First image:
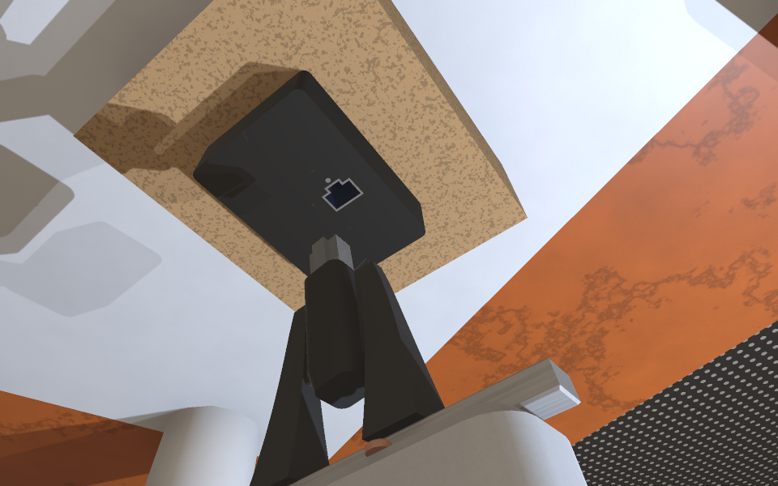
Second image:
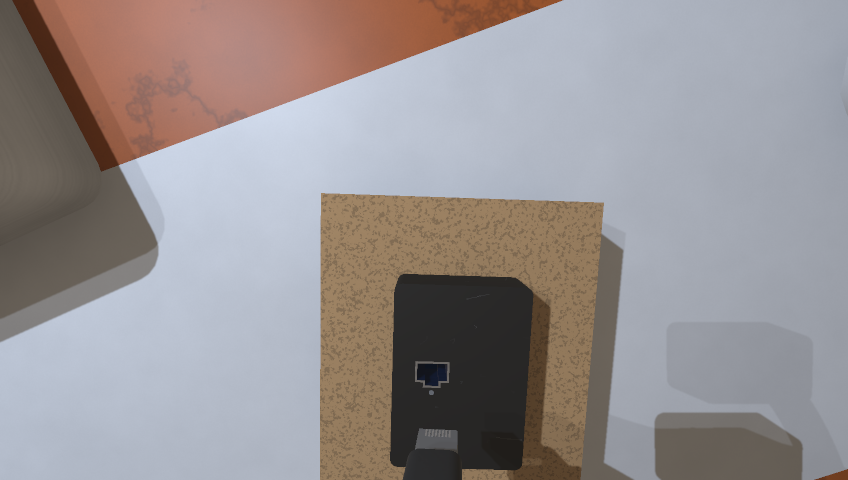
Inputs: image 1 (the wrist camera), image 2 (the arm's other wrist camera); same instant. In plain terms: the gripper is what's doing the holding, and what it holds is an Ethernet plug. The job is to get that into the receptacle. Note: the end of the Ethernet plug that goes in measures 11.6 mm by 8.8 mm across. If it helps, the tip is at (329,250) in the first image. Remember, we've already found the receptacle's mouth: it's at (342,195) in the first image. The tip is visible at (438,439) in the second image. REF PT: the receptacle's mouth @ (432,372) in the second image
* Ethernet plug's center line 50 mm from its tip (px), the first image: (343,374)
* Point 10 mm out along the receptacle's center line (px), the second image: (432,384)
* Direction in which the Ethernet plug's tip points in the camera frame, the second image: [0.10, -0.04, 0.99]

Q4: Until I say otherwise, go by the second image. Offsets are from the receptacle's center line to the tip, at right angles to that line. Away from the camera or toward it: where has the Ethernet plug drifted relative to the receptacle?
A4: Away from it

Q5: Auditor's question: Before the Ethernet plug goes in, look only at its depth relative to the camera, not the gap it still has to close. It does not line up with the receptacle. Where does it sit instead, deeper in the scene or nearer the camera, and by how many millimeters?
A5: Deeper in the scene, 3.4 mm

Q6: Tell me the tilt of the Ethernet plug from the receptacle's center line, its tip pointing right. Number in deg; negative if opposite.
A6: 6

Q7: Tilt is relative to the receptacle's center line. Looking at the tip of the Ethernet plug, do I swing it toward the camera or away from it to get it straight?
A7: Toward
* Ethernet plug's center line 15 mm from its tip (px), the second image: (434,473)
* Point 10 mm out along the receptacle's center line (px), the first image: (341,209)
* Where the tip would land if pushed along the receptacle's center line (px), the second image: (434,380)
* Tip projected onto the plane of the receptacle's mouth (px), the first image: (334,190)
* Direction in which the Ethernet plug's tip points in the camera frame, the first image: [-0.17, -0.58, 0.79]

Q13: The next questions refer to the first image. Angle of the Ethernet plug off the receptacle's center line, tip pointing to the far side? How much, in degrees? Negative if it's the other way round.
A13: 2

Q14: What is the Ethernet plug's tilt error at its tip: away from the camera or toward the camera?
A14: The tip is off by 2° away from the camera.
